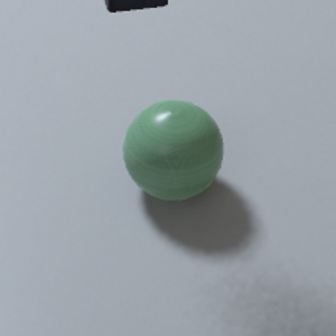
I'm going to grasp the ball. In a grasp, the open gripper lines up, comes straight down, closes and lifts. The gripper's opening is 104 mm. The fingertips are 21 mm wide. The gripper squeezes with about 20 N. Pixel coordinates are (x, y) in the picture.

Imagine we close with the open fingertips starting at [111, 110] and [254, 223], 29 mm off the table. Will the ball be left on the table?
No
